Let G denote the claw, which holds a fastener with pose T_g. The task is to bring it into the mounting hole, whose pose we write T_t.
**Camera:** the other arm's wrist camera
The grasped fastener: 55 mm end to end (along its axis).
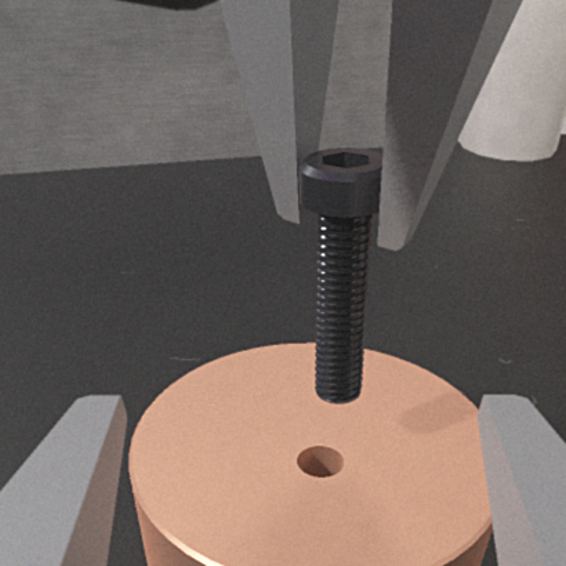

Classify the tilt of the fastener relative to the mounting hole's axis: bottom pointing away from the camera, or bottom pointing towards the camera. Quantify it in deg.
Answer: 0.9° towards
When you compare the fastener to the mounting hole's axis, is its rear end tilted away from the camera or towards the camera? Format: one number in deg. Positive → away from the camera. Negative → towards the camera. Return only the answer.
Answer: 0.9
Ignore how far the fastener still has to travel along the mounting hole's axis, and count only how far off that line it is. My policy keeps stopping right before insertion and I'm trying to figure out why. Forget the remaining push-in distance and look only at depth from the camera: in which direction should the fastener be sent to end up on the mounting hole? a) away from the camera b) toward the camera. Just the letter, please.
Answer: b
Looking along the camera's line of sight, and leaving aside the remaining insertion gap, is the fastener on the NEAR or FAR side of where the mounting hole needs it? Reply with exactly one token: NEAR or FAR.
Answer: FAR
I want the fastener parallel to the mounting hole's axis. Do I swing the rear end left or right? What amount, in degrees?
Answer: 2.4° right
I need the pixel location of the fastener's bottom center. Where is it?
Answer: (338, 391)
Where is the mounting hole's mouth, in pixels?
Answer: (320, 461)
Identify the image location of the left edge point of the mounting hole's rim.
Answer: (296, 459)
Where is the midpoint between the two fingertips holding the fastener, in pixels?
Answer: (342, 231)
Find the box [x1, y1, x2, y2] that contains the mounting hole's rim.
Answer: [296, 446, 344, 477]
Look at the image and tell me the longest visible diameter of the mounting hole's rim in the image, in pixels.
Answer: 47
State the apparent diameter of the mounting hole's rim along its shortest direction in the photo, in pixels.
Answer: 31
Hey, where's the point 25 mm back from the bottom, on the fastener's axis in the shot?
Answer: (341, 300)
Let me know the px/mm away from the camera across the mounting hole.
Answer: 2.4
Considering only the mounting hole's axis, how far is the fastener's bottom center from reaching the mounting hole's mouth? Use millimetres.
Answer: 21.6 mm
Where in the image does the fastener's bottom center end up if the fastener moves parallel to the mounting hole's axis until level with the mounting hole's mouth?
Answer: (332, 456)
